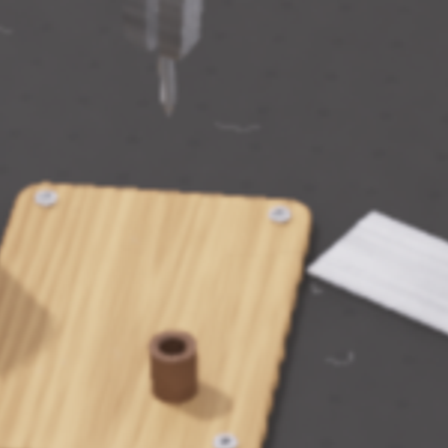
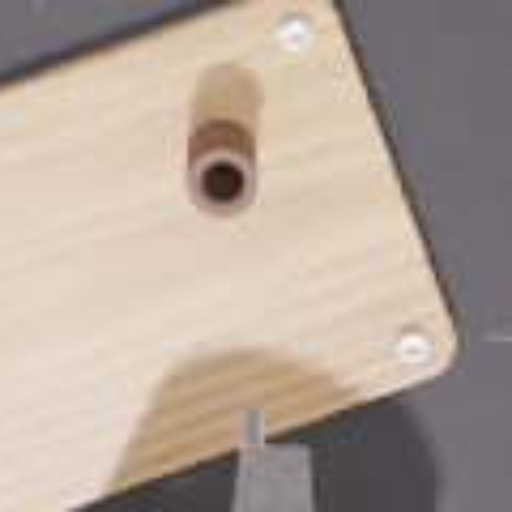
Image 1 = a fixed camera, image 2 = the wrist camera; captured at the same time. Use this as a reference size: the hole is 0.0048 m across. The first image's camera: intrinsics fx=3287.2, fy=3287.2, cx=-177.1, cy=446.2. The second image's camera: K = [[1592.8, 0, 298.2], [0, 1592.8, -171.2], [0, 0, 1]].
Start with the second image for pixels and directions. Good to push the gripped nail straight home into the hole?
Not yet. Shift the gripped nail 1 mm to the left and 2 mm further from the camera. Then guide it straight in.
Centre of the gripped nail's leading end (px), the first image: [169, 115]
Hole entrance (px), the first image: [172, 345]
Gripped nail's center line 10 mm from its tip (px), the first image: [166, 64]
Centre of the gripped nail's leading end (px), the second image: [248, 396]
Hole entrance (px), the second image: [222, 184]
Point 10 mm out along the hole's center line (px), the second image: [224, 221]
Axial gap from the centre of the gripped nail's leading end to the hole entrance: 49 mm
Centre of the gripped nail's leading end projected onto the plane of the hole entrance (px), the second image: [233, 166]
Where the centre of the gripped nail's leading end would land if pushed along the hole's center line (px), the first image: [180, 353]
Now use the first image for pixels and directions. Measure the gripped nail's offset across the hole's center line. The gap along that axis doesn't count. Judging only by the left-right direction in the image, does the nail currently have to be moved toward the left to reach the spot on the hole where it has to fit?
Yes
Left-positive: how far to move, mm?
1 mm
